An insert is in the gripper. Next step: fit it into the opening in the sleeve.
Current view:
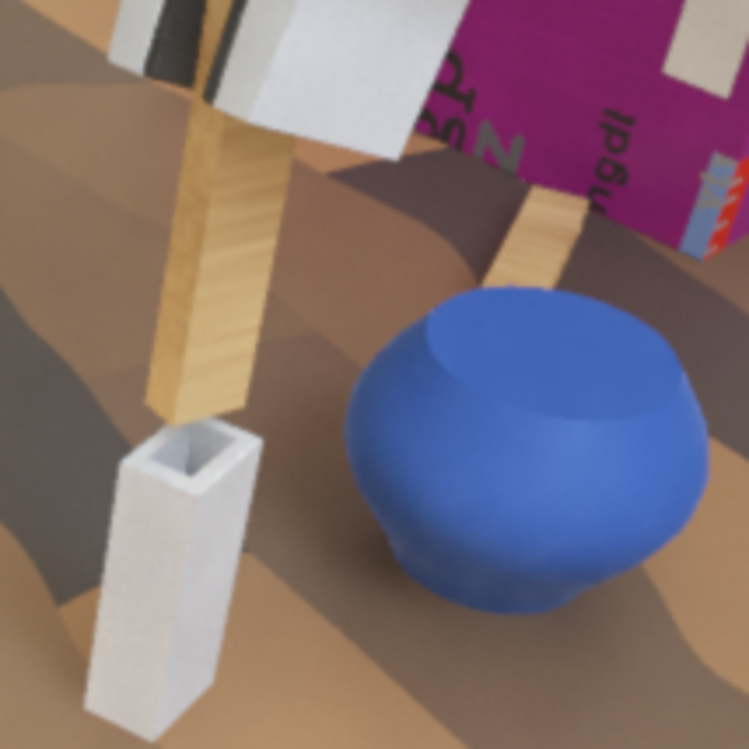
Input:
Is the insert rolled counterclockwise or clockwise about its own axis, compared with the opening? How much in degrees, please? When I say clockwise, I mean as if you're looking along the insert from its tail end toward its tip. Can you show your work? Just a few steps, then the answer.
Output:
Across its tip, its midline runs from [158, 414] to [230, 394]
Matched to the opening, that would run from [172, 422] to [216, 386]
So it's rolled about 24° clockwise
=> clockwise, 24°

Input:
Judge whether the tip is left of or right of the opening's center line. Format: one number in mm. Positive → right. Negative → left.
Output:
-0.7

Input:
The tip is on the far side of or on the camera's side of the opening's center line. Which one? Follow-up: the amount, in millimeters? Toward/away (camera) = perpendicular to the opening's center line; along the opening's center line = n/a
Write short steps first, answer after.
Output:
Tip at [194, 404], opening at [193, 448]
Gap along the axis ≈ 3.3 mm
Pushed straight in, it lands at [190, 427]
Its miss has a component of 20.1 px away from the camera
Scale that way ≈ 4.33 px/mm
Offset = 20.1 / 4.33 = 4.6 mm
=> far side, 4.6 mm

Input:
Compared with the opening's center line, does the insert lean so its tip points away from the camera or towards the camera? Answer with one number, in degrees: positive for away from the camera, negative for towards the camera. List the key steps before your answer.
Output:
Tip at [194, 404]
30 mm back along its center line: [235, 175]
If it were straight, that would be at [235, 175]
The difference has a component of 0.0 px towards the camera
At about 3.94 px/mm, that's 0.0 / 3.94 = 0.0 mm
Its tail end leans asin(0.0 / 30) = 0° that way
=> 0
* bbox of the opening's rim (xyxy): [146, 419, 238, 478]
